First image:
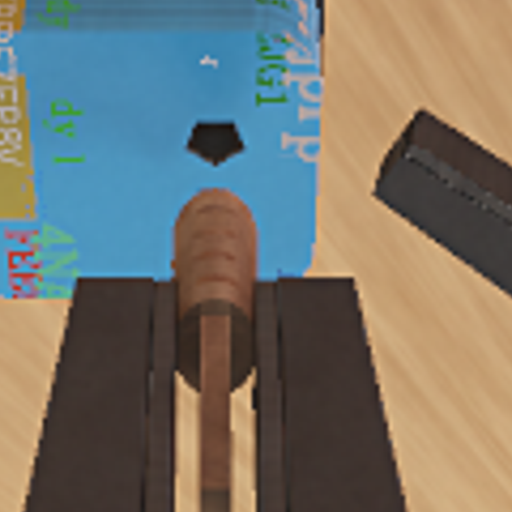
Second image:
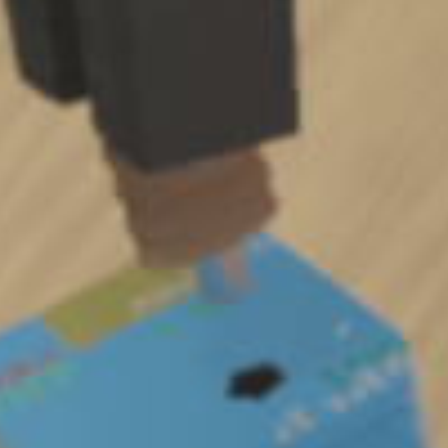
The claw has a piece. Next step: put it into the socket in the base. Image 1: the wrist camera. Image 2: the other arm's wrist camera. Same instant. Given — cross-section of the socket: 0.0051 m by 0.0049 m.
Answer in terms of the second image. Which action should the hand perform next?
It's lined up and straight, so slide it straight in.
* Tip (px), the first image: (215, 202)
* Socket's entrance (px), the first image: (215, 141)
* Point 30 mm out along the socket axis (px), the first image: (215, 375)
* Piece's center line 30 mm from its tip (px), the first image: (215, 453)
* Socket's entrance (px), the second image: (255, 381)
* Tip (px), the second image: (227, 292)
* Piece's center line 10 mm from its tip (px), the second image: (192, 177)
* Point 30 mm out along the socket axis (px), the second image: (146, 28)
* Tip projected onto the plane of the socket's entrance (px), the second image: (255, 381)
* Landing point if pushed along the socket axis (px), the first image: (215, 141)
